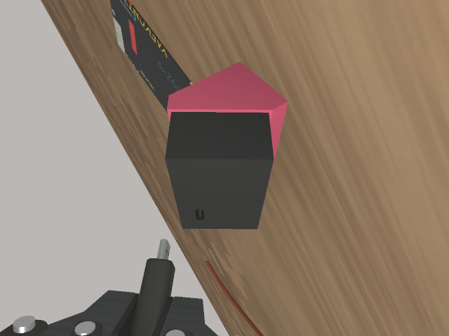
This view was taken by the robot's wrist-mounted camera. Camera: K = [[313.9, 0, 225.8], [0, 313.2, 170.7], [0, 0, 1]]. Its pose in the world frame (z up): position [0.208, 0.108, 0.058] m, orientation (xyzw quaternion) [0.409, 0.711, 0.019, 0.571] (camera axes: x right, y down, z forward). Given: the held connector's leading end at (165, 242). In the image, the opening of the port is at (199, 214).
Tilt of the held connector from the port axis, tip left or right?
right
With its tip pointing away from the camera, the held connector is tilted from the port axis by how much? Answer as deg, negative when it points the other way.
-2.8
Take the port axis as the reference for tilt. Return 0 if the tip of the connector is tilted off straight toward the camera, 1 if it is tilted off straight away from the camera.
0
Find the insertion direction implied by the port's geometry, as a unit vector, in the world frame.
[0.00, -0.80, -0.60]
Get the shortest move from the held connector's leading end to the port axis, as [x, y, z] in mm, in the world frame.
[-1.8, 6.8, -9.0]
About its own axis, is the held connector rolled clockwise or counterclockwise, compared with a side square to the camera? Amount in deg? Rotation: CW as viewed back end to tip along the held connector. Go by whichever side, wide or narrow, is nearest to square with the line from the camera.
12.2° counterclockwise
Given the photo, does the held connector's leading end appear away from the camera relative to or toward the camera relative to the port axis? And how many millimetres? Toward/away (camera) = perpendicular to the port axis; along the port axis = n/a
3.3 mm away
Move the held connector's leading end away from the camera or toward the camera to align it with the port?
toward
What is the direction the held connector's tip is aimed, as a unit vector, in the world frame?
[-0.04, -0.74, -0.67]
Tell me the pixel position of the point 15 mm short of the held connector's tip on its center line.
(156, 288)
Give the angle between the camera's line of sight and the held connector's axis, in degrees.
72.3
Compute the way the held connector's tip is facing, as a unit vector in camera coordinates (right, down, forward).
[0.08, -0.85, 0.53]
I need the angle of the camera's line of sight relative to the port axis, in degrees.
63.9
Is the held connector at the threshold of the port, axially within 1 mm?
no
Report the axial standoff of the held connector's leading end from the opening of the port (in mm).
9.8
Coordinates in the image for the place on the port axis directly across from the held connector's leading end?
(198, 241)
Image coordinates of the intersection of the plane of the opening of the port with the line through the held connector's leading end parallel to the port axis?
(168, 216)
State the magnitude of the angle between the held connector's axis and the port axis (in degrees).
5.4
